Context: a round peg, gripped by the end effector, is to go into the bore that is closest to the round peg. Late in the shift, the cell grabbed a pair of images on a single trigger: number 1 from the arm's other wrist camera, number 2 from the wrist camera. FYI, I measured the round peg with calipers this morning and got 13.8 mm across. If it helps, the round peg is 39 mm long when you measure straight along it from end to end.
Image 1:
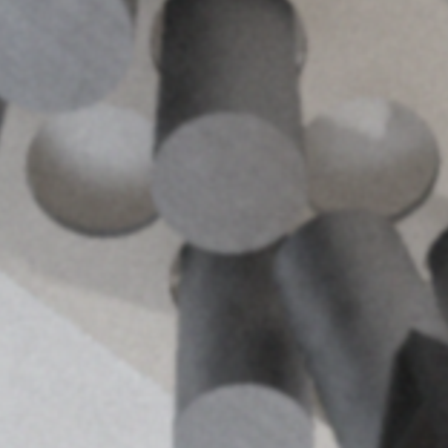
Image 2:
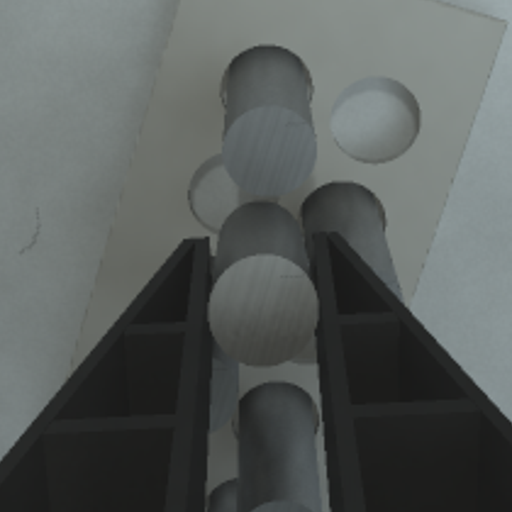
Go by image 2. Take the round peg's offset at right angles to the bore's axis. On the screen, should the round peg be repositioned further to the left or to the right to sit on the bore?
It should be repositioned further to the left.

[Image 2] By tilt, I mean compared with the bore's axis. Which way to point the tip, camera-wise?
Toward the camera.

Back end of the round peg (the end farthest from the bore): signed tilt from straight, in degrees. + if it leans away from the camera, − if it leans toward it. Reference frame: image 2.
-13°

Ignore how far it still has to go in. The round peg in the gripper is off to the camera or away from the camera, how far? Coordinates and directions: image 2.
Away from the camera, 1.9 mm.
